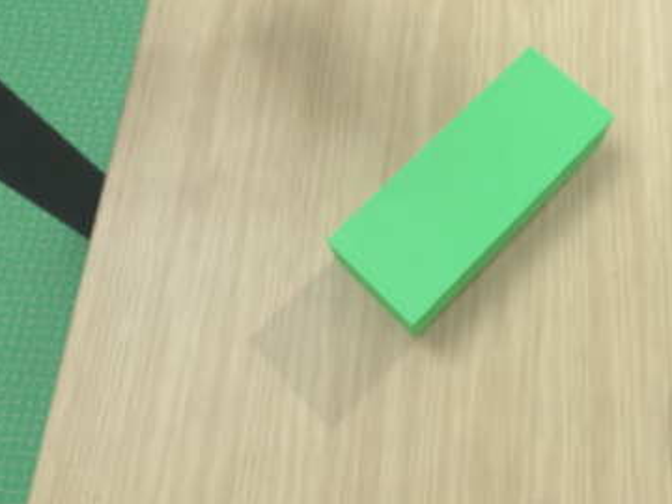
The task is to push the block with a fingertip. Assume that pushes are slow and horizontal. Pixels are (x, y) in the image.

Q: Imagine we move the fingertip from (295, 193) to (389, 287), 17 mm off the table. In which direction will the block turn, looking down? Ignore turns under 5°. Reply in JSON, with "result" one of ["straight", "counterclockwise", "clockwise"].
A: {"result": "counterclockwise"}
